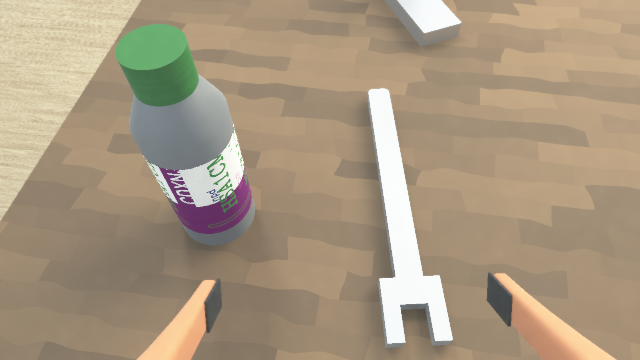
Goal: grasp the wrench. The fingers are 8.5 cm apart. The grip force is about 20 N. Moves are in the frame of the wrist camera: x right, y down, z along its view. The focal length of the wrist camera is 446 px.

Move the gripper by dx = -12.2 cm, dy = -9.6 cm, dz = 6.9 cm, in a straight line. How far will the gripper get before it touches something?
About 14.9 cm

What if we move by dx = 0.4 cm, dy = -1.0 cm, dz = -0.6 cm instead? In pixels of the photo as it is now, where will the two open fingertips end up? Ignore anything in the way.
[229, 264] and [506, 257]

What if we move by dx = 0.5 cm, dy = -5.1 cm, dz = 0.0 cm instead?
[238, 132] and [503, 125]

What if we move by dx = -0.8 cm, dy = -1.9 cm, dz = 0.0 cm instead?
[196, 232] and [461, 226]

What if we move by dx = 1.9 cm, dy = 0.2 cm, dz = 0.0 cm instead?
[280, 298] and [546, 292]

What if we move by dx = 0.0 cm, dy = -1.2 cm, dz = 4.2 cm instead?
[243, 237] and [449, 232]

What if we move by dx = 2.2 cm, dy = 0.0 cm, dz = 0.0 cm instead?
[289, 292] and [555, 286]

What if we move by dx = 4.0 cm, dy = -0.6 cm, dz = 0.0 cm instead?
[347, 274] and [613, 268]
